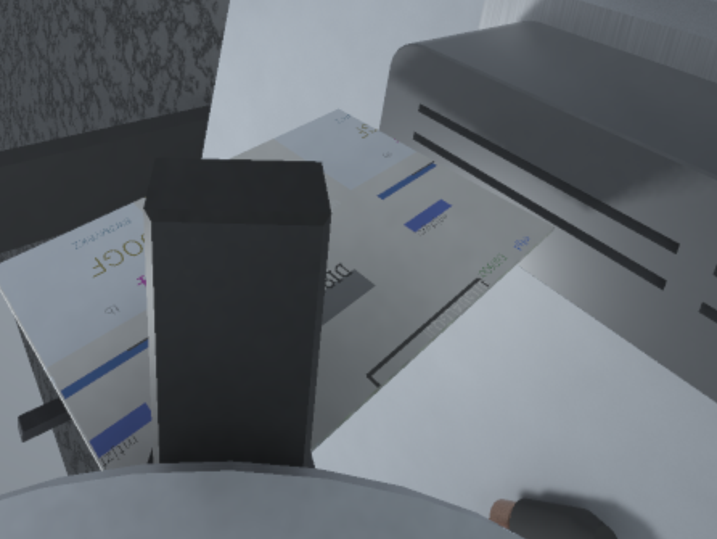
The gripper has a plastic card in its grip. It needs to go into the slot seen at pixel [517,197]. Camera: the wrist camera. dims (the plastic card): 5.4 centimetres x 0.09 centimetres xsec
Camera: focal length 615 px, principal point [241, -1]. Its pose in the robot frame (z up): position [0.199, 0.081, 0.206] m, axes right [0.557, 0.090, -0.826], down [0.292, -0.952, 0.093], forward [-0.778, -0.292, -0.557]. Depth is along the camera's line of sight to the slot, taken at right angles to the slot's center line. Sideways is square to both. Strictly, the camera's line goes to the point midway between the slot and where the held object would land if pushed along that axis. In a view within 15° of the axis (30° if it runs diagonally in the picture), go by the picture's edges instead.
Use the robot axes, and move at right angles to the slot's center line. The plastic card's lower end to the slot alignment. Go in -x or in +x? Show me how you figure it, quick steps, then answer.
Move down in the image ≈ 13.2 mm, along [0.74, -0.67, 0.00]
Move away from the camera ≈ -10.3 mm, along [-0.67, -0.74, 0.00]
x: 13.2 × 0.74 + -10.3 × -0.67 = 16.7 mm
Answer: +x

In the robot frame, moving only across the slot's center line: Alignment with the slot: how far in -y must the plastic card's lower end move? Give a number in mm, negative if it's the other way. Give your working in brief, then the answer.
Move down in the image ≈ 13.2 mm, along [0.74, -0.67, 0.00]
Move away from the camera ≈ -10.3 mm, along [-0.67, -0.74, 0.00]
y: 13.2 × -0.67 + -10.3 × -0.74 = -1.2 mm
Answer: +1.2

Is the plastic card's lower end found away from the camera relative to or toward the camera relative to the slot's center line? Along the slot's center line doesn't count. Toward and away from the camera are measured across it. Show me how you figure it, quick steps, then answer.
Tip at [431, 160], slot at [517, 197]
Gap along the axis ≈ 7.1 mm
Pushed straight in, it lands at [451, 153]
Its miss has a component of 37.9 px away from the camera
Scale that way ≈ 3.67 px/mm
Offset = 37.9 / 3.67 = 10.3 mm
Answer: away

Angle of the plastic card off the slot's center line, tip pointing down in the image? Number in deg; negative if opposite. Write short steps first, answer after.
Tip at [431, 160]
50 mm back along its center line: [258, 266]
If it were straight, that would be at [243, 229]
The difference has a component of 40.4 px down in the image
At about 6.23 px/mm, that's 40.4 / 6.23 = 6.5 mm
Its tail end leans asin(6.5 / 50) = 7° that way, so its tip points up in the image
Answer: -7

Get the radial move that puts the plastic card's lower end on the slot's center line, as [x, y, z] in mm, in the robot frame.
[16.7, -1.2, 0.0]

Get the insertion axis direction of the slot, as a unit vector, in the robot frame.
[0.00, 0.00, -1.00]

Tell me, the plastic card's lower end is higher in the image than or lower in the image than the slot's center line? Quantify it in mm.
higher, 13.2 mm

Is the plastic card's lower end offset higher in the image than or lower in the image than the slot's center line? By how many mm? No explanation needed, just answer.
higher, 13.2 mm
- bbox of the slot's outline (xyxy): [413, 131, 665, 290]
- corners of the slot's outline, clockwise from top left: [414, 131], [665, 279], [661, 290], [413, 139]
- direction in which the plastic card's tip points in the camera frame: [0.77, -0.20, 0.60]
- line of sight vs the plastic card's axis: 43 degrees
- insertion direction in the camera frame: [0.83, -0.09, 0.56]
